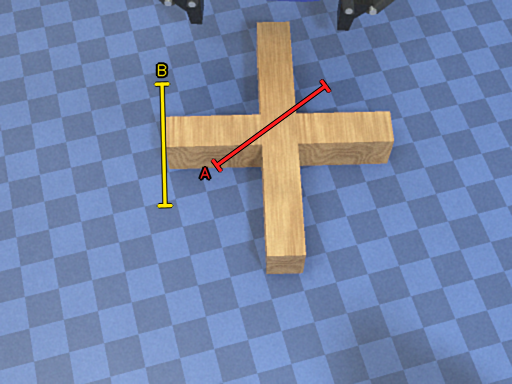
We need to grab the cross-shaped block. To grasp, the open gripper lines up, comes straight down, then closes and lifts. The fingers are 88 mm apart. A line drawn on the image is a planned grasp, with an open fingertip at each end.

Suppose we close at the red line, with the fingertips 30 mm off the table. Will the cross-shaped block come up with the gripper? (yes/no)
no

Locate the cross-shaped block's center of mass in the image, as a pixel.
(278, 140)
